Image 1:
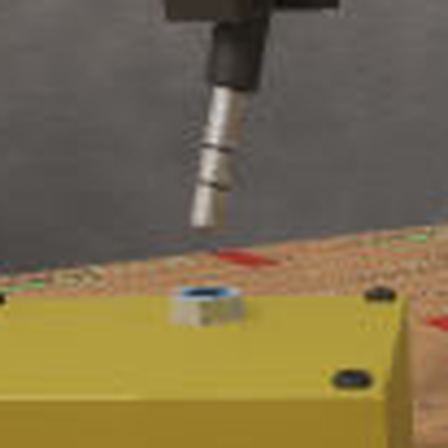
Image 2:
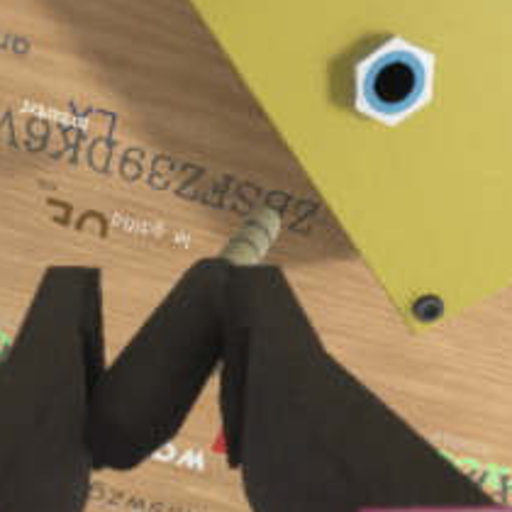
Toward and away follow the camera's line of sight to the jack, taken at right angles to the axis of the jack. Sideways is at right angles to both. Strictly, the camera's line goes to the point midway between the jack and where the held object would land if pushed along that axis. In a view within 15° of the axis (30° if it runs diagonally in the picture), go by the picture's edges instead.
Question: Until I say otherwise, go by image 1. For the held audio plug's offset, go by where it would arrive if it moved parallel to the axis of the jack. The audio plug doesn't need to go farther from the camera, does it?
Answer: No, it doesn't.
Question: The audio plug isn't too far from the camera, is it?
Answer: Yes, it is.
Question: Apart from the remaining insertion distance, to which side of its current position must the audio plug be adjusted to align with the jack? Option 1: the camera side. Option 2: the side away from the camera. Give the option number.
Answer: 1
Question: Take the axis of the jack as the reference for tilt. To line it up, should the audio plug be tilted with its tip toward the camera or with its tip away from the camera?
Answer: Tilt it 11° with its tip away from the camera.
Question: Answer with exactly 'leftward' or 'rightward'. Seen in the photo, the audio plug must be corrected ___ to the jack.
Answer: leftward
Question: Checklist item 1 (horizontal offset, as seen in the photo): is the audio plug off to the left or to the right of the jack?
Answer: Right
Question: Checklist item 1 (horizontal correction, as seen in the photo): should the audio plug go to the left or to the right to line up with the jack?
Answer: Left
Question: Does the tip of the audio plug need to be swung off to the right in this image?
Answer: Yes.
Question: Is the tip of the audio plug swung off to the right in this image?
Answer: No.
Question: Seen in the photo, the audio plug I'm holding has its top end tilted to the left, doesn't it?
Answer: No
